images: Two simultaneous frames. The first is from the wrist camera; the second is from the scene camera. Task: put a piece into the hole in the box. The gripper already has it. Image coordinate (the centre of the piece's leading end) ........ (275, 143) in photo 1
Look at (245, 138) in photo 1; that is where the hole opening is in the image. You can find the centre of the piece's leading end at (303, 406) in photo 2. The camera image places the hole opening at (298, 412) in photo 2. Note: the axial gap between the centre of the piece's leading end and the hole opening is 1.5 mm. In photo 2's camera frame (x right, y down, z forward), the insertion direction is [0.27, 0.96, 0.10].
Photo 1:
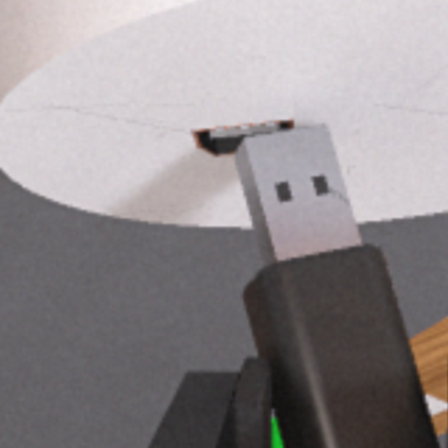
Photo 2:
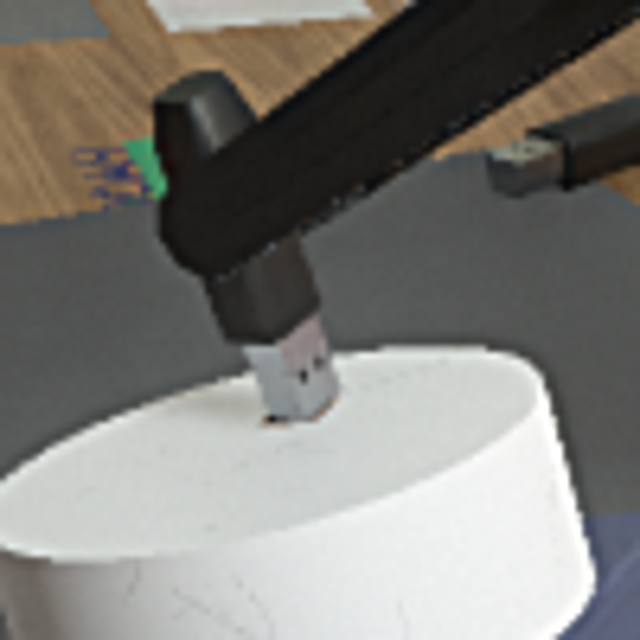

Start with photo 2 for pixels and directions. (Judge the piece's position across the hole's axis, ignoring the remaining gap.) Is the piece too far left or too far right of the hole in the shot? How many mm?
Right, 1 mm
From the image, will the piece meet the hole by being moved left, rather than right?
Yes
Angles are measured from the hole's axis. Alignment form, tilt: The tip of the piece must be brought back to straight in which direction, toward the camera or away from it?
The tip must be brought back 8° toward the camera.
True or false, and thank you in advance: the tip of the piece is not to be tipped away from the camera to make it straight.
True
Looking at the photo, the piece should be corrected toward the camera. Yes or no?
No
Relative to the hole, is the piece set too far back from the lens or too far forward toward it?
Too far forward toward the lens, 4 mm.
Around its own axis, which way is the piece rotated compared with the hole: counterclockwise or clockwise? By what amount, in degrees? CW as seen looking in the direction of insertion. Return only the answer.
clockwise, 17°
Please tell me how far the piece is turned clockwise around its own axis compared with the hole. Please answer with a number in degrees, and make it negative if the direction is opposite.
+17
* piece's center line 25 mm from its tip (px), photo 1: (349, 405)
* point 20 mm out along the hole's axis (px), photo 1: (268, 349)
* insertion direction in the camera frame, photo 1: [-0.12, -0.97, 0.19]
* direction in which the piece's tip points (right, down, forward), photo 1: [-0.27, -0.95, 0.18]
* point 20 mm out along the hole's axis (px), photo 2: (259, 264)
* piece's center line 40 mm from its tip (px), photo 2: (203, 127)
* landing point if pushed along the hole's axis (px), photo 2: (306, 417)
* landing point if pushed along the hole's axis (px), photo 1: (274, 128)
